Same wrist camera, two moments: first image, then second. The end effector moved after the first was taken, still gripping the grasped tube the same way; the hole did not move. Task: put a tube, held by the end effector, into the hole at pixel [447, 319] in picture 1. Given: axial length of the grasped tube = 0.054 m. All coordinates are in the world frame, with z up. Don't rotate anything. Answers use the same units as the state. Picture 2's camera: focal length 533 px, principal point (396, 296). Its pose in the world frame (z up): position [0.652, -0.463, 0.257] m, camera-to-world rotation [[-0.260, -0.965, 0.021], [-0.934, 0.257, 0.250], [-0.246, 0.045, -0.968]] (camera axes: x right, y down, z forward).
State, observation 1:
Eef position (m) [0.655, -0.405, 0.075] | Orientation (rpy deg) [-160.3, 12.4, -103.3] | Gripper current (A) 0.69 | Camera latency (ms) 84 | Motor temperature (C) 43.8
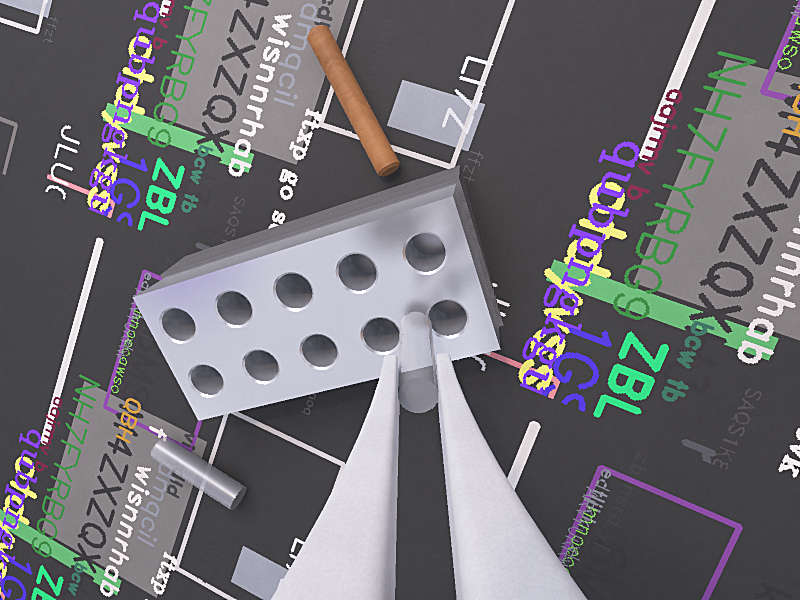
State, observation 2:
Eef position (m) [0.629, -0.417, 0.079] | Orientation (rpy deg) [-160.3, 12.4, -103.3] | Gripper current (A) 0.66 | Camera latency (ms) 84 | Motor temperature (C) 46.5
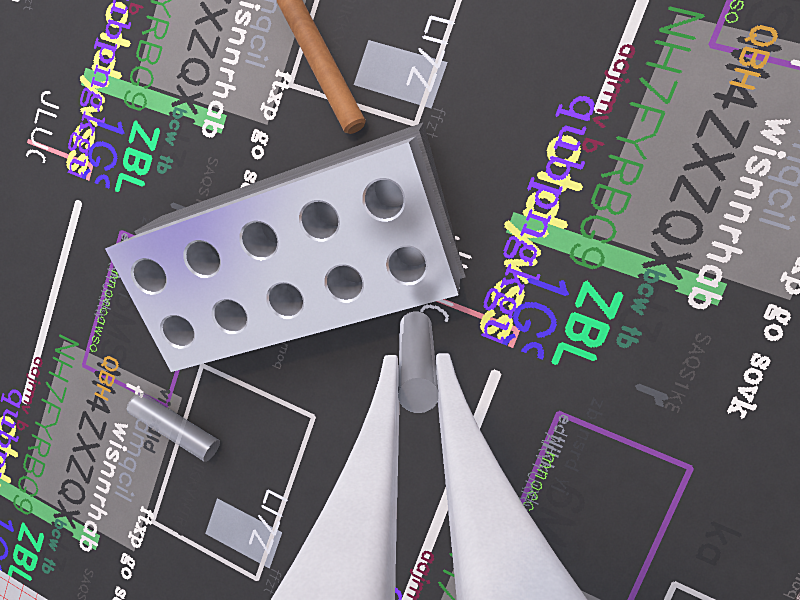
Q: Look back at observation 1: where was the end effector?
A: [0.655, -0.405, 0.075]
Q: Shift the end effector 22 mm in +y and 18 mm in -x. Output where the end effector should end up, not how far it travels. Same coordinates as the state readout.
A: [0.611, -0.395, 0.079]
